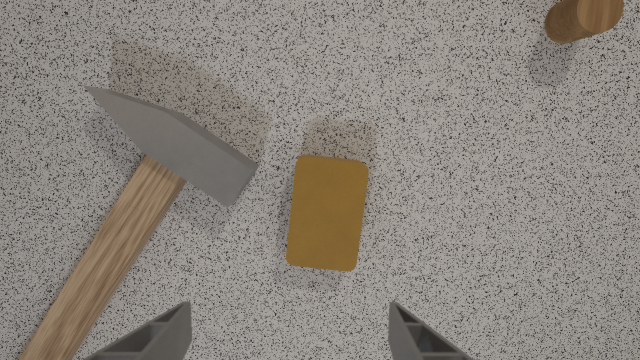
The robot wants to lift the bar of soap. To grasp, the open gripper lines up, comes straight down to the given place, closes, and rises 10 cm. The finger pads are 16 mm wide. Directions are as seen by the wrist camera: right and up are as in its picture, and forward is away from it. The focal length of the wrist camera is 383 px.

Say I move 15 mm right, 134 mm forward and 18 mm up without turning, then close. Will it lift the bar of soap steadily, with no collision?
Yes

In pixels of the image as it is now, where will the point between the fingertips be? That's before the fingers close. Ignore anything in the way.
[325, 229]

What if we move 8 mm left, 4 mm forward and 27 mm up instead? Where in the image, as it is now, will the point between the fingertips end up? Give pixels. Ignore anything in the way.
[271, 250]

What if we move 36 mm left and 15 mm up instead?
[197, 283]
